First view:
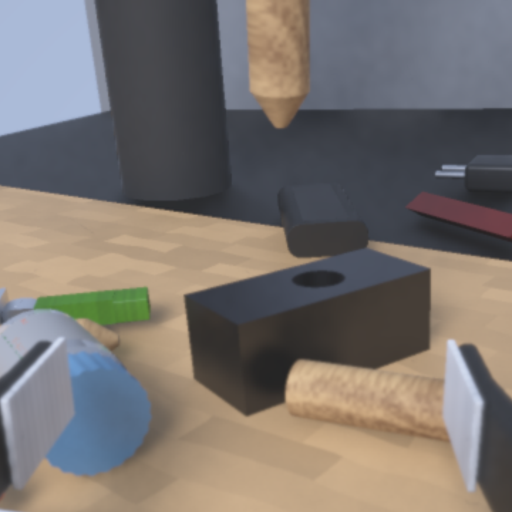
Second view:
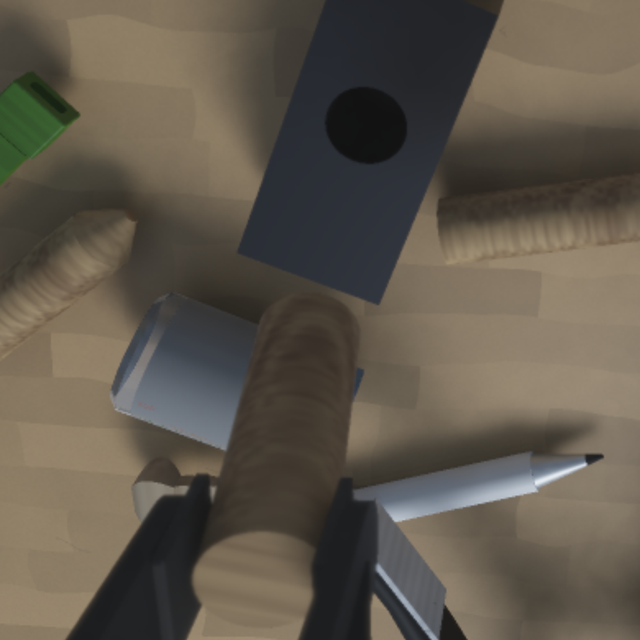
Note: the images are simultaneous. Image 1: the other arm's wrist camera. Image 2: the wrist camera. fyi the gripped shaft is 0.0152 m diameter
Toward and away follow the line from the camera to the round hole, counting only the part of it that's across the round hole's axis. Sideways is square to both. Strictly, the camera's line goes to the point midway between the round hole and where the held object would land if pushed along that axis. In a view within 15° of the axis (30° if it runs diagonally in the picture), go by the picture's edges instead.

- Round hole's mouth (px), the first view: (318, 278)
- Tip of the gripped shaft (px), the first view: (280, 126)
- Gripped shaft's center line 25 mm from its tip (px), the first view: (278, 22)
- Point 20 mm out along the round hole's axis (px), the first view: (315, 212)
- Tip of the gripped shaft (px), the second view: (316, 300)
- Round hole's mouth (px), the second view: (366, 125)
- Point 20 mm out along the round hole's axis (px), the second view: (345, 162)
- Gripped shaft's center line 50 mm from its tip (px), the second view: (271, 534)
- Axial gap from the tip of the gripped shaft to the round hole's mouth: 46 mm
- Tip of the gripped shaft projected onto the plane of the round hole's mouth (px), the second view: (368, 192)
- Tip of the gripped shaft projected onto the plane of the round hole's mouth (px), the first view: (291, 293)
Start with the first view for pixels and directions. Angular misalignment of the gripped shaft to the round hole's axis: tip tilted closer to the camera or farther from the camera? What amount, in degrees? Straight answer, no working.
Farther, 8 degrees
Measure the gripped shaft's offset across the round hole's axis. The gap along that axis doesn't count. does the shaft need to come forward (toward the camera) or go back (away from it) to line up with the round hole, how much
back, 12 mm
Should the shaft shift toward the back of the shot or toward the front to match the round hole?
Toward the back
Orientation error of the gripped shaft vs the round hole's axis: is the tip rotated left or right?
Left
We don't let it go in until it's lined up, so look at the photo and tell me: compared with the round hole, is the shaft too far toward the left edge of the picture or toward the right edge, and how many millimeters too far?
Toward the left edge, 8 mm
